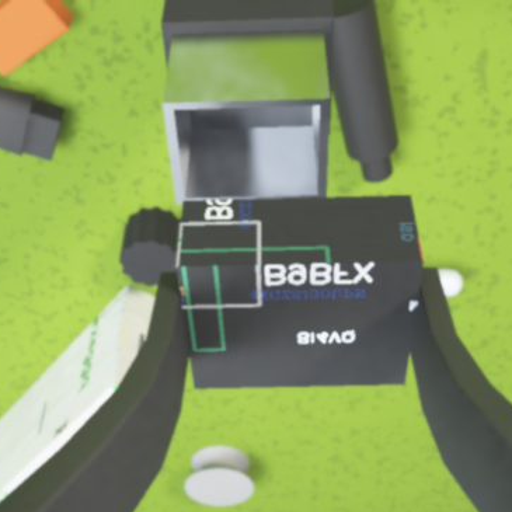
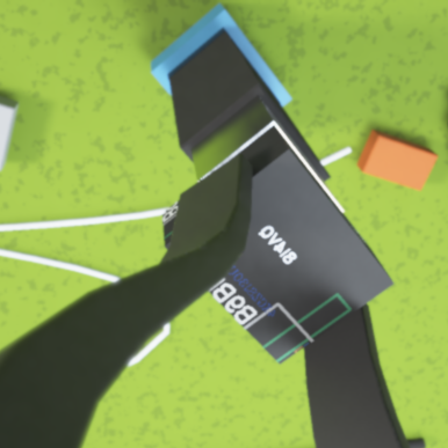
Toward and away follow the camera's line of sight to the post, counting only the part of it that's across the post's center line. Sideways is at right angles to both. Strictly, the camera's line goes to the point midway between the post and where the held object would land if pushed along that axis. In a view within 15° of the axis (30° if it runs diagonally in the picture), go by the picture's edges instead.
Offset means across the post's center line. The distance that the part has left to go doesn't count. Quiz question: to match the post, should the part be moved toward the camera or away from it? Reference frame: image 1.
Away from it
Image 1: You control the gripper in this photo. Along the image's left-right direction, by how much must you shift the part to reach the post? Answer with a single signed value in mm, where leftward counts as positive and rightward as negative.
+7.8 mm
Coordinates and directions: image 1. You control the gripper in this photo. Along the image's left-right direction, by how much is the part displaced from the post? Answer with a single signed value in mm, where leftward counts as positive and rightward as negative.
-7.8 mm
